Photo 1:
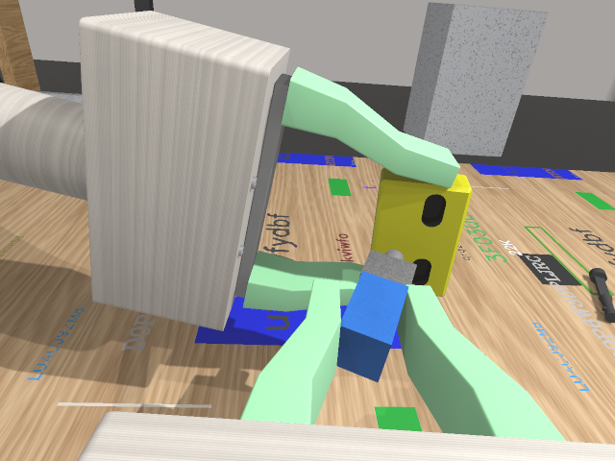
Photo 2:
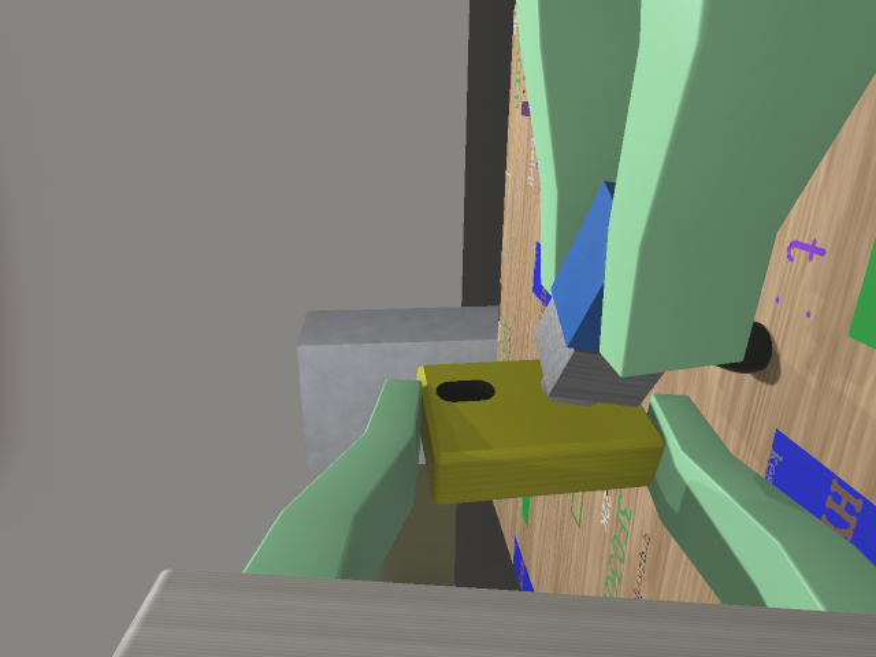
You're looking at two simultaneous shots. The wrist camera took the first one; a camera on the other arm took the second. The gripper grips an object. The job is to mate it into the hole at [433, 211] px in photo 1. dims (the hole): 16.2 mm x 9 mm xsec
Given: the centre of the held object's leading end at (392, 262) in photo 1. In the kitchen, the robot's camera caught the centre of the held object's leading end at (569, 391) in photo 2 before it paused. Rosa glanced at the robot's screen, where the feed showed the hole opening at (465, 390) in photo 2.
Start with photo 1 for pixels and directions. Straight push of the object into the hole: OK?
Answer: Not yet. Swing the object's tail end 14° right and 6° to the near side, pivoting on its tip. Turn it 5° counterclockwise, as seen from its tail end. Move the object 19.5 mm right and 18.5 mm to the near side. Then slide it straight in.
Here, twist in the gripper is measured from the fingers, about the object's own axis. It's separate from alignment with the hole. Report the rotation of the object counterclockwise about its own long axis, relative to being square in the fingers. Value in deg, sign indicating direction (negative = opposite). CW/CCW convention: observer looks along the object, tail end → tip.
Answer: -2
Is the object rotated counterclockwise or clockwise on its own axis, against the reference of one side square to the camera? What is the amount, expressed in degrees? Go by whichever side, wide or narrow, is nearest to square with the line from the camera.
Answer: 3° counterclockwise
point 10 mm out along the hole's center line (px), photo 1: (435, 222)
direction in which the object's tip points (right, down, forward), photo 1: [0.38, -0.59, 0.71]
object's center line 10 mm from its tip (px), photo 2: (586, 364)
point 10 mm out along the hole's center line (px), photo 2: (468, 360)
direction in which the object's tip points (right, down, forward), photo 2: [-0.23, 0.70, 0.67]
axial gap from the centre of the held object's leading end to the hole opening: 9.5 mm
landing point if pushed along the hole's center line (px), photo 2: (563, 420)
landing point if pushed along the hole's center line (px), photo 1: (392, 250)
